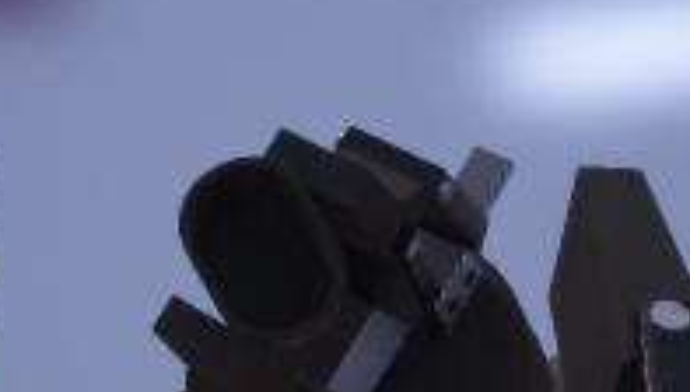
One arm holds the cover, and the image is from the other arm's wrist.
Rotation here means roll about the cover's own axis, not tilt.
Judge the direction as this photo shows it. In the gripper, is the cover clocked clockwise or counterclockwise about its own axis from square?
Clockwise
